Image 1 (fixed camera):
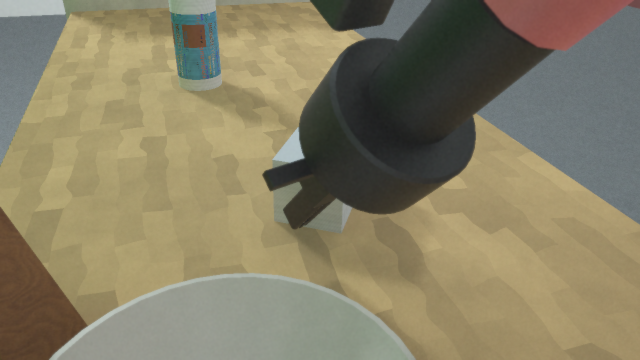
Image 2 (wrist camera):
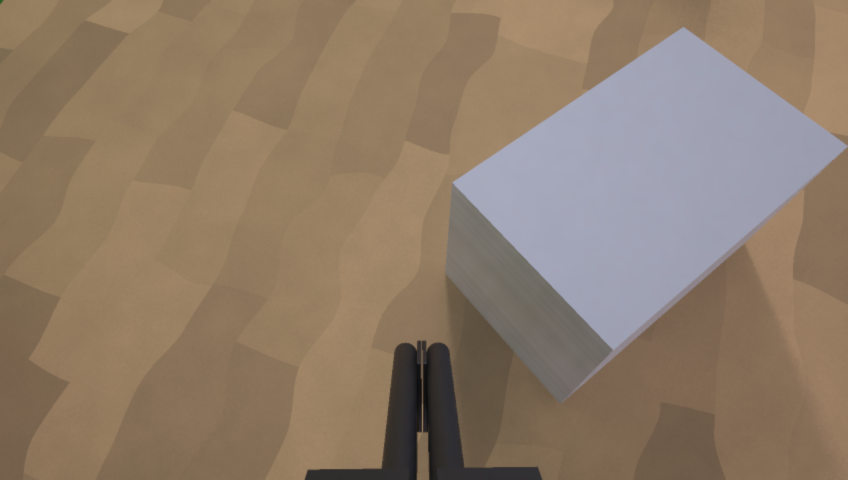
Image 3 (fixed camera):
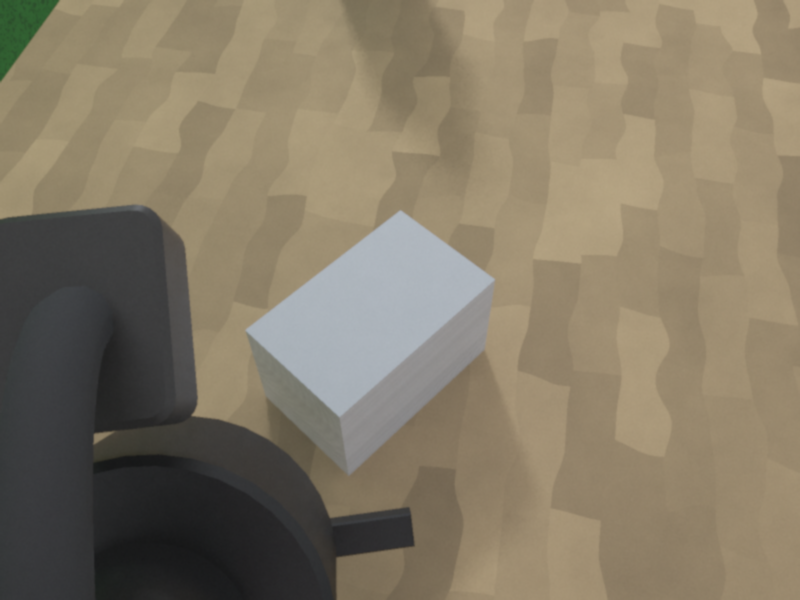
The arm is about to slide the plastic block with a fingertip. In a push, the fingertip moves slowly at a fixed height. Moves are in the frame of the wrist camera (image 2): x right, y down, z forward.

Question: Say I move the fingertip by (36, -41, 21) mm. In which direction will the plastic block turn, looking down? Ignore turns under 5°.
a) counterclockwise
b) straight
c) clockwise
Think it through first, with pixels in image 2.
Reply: The push goes from (422, 372) to (543, 219).
In image 2, it goes mostly up.
The center of mass is at (621, 217). Projected to the push's height, it's at (624, 211).
The push's line passes left of the center of mass.
Pushing up, left of the center of mass, turns it clockwise.
Answer: c

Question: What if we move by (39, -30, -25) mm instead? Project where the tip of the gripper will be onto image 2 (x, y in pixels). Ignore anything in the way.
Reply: (597, 262)

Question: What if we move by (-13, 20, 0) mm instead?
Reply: (372, 450)

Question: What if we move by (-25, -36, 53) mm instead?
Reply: (352, 235)

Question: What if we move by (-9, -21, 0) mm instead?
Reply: (388, 294)
